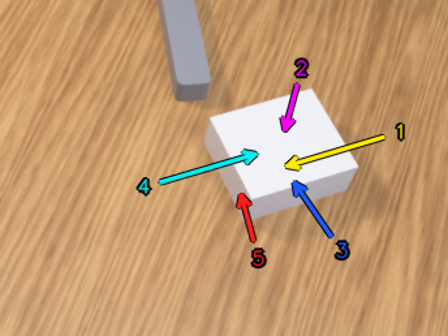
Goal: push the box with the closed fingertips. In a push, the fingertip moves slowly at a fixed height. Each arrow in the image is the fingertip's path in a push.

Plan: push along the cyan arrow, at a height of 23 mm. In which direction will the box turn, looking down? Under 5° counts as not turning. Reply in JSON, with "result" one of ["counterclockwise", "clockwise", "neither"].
{"result": "neither"}
